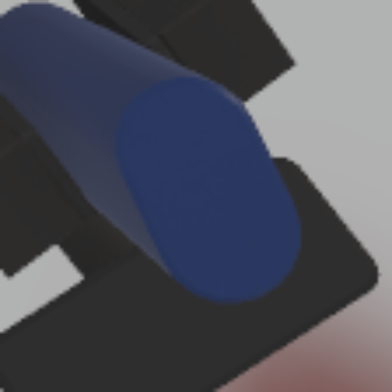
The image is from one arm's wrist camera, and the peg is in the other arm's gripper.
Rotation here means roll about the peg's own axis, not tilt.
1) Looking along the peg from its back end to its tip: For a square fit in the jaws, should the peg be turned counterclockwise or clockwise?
clockwise
